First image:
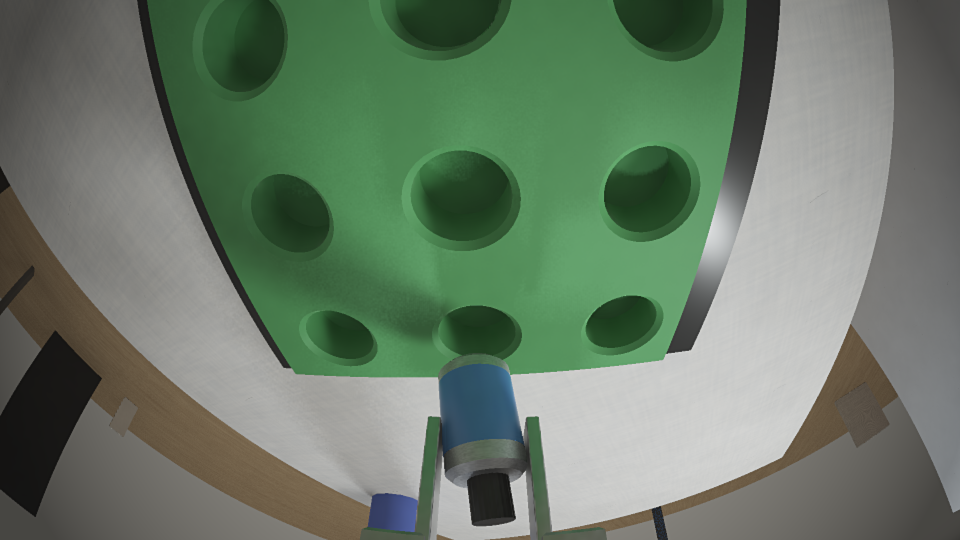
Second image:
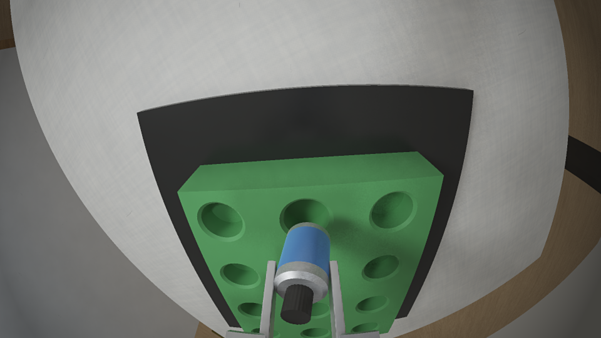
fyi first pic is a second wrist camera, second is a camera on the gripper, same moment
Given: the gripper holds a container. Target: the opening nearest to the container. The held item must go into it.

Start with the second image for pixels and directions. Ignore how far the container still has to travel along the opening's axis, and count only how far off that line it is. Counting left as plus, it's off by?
-1.0 mm
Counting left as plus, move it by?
1.0 mm
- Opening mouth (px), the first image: x=476, y=337
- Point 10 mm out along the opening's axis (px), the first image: x=476, y=361
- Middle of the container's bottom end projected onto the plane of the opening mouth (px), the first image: x=474, y=337
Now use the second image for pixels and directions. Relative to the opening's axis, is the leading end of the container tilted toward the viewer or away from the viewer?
Away
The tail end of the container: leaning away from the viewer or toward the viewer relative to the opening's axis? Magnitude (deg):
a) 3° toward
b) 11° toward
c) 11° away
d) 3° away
a
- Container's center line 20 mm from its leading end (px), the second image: x=304, y=265
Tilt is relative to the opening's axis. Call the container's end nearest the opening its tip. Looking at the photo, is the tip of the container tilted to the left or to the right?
To the right.
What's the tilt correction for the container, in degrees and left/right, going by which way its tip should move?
7° left
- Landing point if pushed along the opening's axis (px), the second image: x=308, y=220
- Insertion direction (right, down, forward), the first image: [0.00, -0.60, 0.80]
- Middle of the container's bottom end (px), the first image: x=473, y=370
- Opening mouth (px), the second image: x=306, y=220
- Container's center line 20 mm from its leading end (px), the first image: x=480, y=427
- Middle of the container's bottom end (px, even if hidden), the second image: x=308, y=237
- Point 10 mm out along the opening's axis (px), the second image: x=306, y=232
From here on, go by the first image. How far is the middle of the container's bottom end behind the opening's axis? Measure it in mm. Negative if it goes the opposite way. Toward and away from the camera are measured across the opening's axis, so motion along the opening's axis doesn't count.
0.0
